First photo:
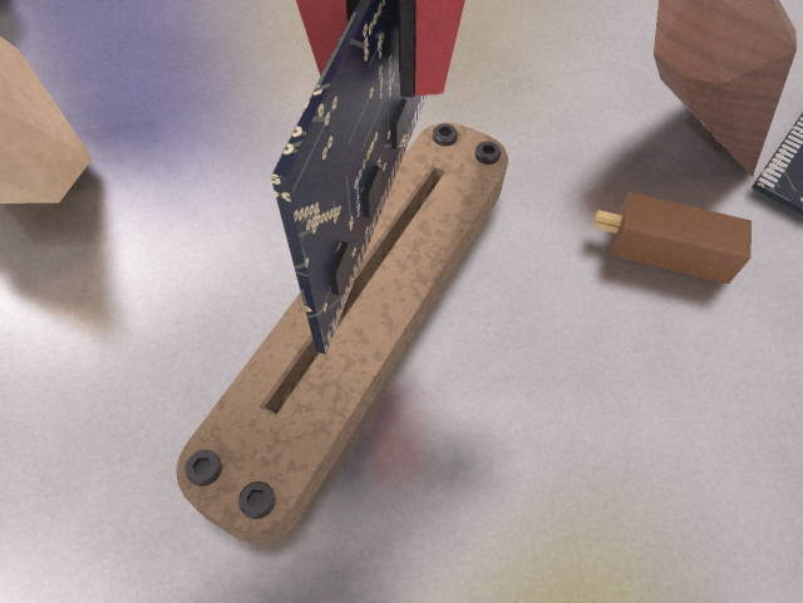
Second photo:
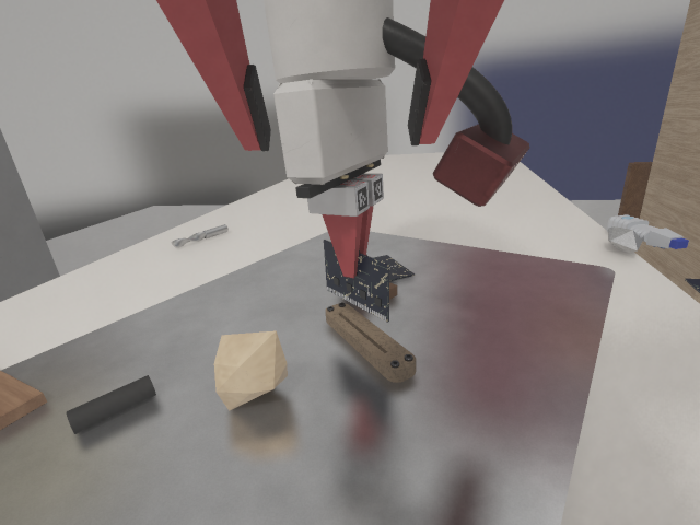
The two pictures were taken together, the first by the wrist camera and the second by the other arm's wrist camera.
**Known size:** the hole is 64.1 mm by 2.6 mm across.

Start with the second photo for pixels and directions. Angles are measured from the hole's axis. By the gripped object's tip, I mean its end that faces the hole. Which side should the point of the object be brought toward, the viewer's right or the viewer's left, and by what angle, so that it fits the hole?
The viewer's right, 2°
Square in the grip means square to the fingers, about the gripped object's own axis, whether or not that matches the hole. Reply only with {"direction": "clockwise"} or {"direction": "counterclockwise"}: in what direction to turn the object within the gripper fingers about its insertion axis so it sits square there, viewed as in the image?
{"direction": "counterclockwise"}
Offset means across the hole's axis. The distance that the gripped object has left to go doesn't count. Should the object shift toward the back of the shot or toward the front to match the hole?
Toward the front
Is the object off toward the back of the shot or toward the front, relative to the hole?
Toward the back
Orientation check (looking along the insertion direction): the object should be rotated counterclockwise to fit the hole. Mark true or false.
False
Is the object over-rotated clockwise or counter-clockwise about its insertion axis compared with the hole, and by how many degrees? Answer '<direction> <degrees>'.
counter-clockwise 12
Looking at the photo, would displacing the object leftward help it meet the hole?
No
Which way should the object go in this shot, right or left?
It should go right.
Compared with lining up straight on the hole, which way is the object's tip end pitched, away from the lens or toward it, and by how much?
Away from the lens, 3°
